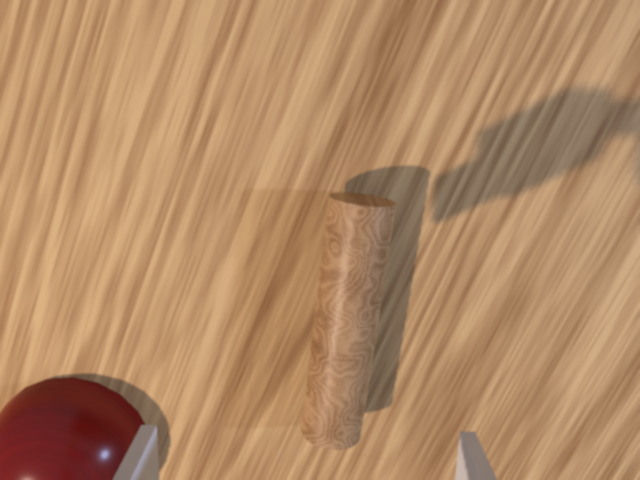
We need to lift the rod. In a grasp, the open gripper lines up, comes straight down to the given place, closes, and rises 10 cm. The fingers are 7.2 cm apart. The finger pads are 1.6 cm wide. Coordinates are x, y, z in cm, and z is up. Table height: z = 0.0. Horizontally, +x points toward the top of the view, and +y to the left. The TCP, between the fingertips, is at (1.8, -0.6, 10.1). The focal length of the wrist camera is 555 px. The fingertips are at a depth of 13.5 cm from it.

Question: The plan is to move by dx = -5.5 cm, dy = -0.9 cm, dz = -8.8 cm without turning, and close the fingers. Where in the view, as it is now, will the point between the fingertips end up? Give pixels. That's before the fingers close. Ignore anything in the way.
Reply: (334, 435)

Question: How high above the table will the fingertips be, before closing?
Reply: 1.3 cm

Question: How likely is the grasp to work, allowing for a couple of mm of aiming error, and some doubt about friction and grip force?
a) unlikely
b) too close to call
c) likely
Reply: c
